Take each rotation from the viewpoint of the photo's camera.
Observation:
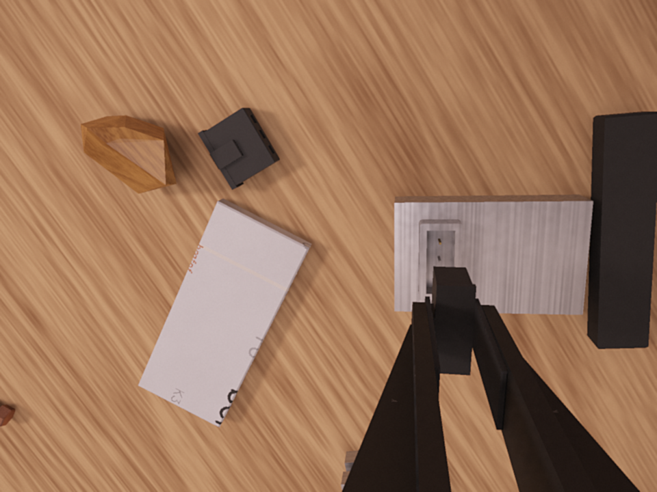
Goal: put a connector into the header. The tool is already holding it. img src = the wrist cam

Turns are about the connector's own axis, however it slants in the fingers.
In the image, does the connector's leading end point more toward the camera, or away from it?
away
